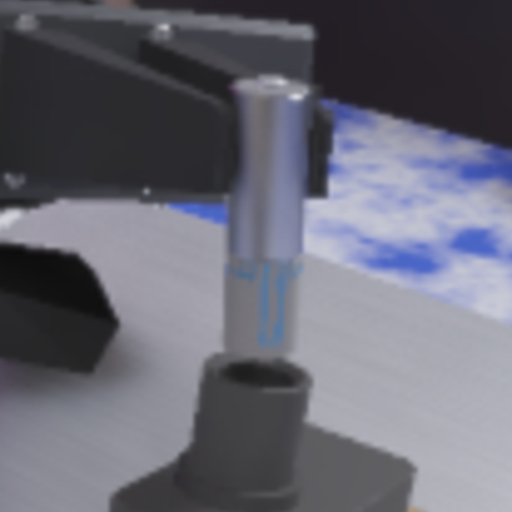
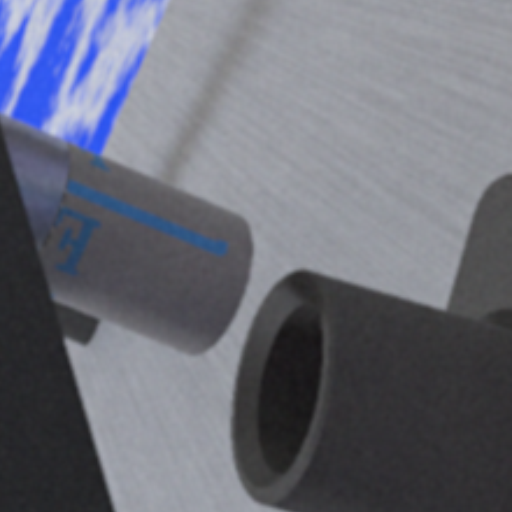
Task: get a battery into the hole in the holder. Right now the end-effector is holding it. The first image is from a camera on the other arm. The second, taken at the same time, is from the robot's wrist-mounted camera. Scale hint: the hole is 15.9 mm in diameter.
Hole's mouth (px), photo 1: (258, 369)
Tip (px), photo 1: (259, 346)
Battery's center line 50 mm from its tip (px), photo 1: (270, 86)
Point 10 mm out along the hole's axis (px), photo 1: (266, 321)
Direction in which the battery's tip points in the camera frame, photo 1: [0.00, 0.90, 0.44]
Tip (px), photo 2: (216, 285)
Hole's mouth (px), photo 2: (276, 382)
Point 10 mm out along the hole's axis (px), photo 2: (175, 353)
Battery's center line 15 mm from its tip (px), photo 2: (76, 226)
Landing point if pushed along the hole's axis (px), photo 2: (286, 306)
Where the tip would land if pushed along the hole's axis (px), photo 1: (253, 381)
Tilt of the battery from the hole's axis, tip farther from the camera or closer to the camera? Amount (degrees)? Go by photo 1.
Farther, 4 degrees
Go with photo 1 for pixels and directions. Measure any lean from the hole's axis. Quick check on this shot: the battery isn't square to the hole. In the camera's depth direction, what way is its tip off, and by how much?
Away from the camera, 4°
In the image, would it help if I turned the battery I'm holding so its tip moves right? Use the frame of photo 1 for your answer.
No
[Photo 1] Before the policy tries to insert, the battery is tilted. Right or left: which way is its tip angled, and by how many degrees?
Right, 6 degrees
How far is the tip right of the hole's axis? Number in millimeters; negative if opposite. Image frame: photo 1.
-1
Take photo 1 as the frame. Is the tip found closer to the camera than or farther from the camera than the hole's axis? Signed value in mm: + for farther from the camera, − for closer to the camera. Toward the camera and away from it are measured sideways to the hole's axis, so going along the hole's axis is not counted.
-7
